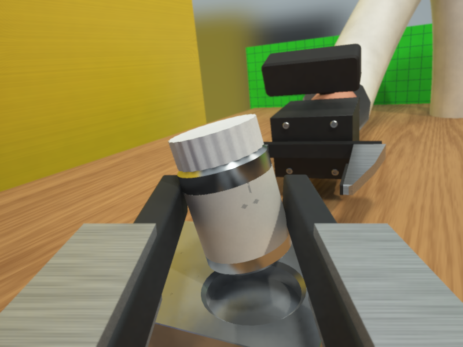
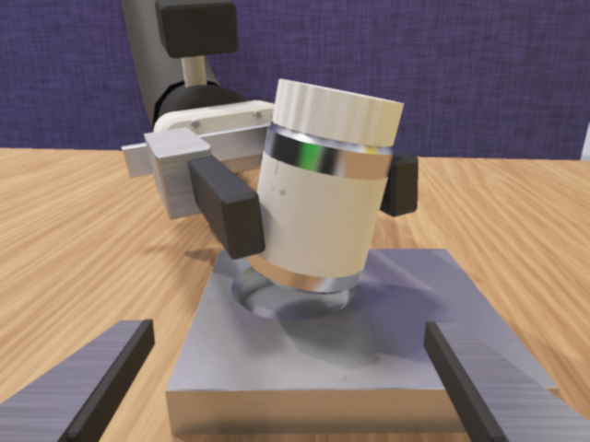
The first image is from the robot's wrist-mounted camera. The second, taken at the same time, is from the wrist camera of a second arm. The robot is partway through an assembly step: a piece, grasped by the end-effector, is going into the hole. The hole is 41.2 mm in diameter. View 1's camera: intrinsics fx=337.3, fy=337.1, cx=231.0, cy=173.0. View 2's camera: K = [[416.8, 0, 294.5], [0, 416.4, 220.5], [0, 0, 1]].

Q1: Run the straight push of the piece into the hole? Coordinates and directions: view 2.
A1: Not yet. Swing the piece's upper end 11° to the left and 2° nearer to the camera, pivoting on its lower end. Move the piece 3.5 mm to the left and 8.8 mm further from the camera. Then push it straight in.
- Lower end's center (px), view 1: (250, 252)
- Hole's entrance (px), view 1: (252, 287)
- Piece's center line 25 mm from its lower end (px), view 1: (234, 201)
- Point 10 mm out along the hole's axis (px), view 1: (251, 267)
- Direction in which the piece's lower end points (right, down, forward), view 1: [0.28, 0.93, 0.25]
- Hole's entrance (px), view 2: (293, 284)
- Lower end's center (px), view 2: (303, 267)
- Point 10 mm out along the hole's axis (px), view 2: (293, 260)
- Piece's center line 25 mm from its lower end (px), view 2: (318, 198)
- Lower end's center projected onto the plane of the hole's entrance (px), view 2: (303, 297)
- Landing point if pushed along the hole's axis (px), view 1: (252, 274)
